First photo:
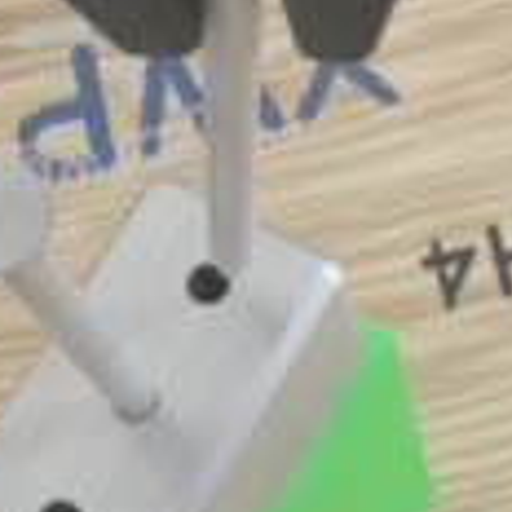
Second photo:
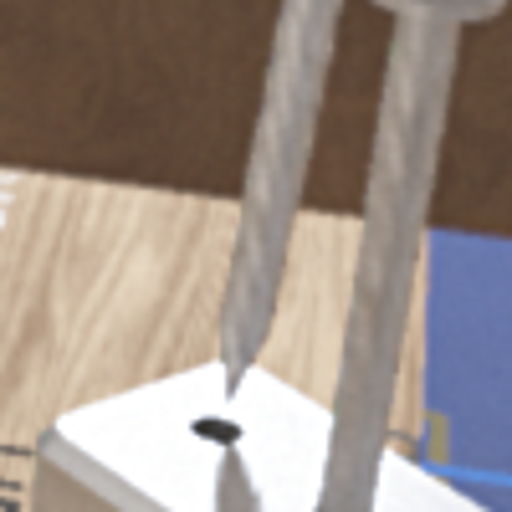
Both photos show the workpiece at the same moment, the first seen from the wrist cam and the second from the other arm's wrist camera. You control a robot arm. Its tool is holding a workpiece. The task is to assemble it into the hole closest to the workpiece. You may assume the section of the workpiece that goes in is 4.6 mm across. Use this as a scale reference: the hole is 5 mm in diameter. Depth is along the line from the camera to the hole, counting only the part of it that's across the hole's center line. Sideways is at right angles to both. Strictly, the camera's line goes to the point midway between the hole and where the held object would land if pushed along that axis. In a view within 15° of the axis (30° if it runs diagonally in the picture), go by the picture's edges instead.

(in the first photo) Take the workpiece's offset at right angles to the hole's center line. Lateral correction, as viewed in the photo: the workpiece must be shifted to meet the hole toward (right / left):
Left
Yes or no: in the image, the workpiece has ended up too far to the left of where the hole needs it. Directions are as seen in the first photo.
No
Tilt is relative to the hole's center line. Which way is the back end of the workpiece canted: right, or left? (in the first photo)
It's canted right.
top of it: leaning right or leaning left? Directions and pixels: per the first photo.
right
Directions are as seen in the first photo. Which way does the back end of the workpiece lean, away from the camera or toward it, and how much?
Toward the camera, 6 degrees.
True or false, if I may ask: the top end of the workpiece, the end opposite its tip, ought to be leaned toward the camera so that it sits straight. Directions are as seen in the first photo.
False
